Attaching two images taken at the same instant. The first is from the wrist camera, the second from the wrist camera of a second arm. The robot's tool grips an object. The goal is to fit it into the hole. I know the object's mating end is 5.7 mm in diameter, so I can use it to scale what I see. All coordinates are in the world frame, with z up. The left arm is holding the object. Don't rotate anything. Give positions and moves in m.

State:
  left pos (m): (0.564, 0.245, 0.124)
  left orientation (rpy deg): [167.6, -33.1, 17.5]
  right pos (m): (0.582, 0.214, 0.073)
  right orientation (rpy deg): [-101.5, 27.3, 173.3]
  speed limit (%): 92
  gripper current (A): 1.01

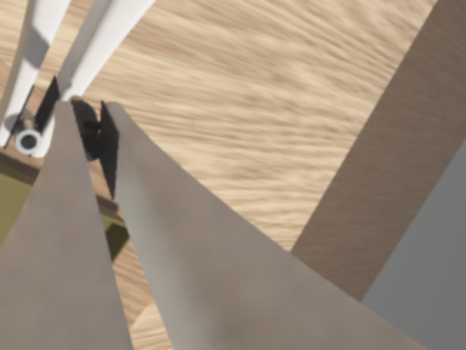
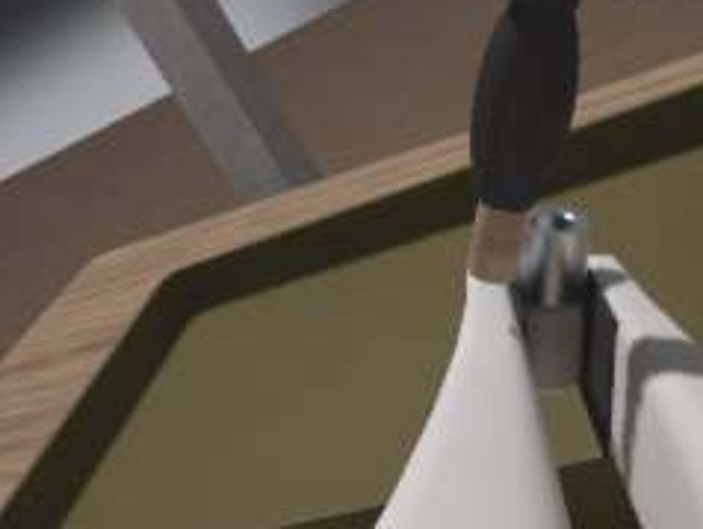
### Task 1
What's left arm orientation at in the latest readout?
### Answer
[167.6, -33.1, 17.5]
